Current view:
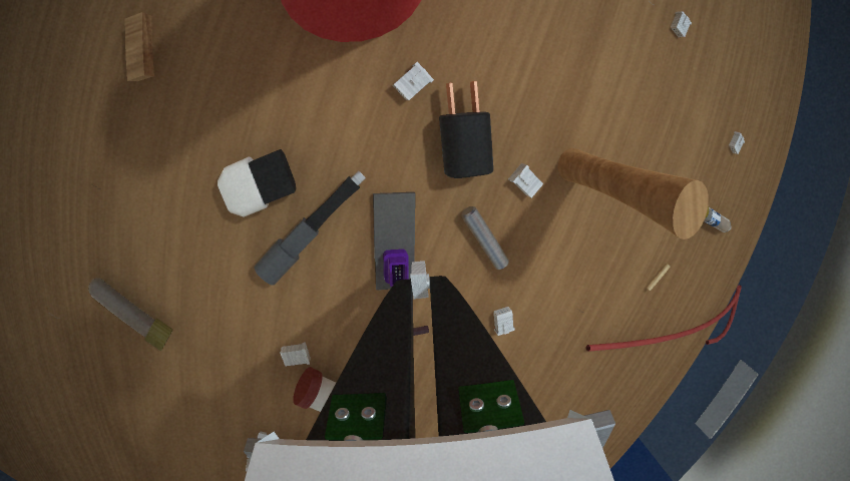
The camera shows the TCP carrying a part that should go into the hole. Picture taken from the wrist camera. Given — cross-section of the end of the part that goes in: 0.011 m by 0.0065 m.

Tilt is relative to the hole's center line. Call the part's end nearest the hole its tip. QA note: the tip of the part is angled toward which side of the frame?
Right
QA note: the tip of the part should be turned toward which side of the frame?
Left
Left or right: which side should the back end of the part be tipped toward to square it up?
Right
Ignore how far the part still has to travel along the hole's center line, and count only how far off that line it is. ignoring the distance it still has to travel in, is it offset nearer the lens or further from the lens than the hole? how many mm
nearer the lens, 3.2 mm
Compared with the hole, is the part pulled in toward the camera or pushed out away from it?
Pulled in
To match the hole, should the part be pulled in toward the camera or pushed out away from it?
Pushed out
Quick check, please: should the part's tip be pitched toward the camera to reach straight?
Yes
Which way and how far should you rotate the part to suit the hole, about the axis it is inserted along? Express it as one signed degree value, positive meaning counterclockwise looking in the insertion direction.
-8°
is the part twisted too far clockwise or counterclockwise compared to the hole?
counterclockwise
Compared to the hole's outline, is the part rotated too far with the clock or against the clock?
against
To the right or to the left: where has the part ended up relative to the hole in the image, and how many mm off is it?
To the right, 10.7 mm
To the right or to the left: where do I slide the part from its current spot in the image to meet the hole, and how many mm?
To the left, 10.7 mm
